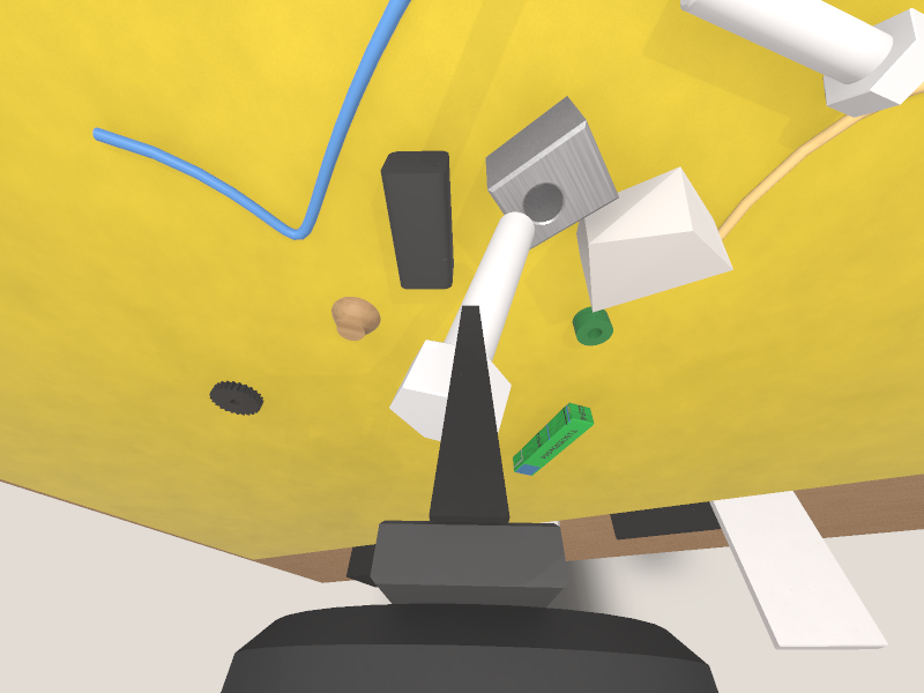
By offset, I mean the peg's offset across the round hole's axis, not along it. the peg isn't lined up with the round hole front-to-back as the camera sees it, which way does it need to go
forward, toward the camera
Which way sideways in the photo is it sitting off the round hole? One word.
left
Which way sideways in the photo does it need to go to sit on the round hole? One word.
right
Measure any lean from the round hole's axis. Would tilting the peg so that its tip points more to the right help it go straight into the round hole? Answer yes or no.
no
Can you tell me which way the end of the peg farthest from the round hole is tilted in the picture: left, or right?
Left
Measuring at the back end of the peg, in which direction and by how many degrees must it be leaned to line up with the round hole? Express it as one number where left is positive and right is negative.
-17°
